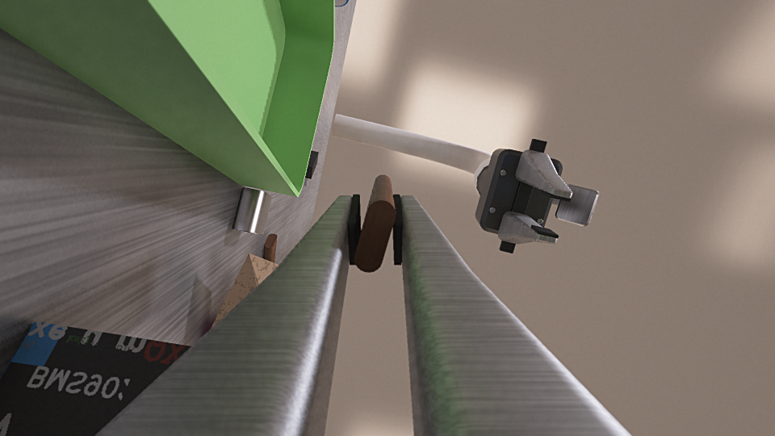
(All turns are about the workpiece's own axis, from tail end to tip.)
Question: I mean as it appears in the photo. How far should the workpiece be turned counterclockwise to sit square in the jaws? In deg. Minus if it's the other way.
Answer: 16

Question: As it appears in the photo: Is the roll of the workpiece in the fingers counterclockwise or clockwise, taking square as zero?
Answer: Clockwise

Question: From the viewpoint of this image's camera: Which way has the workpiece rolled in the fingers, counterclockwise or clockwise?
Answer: Clockwise
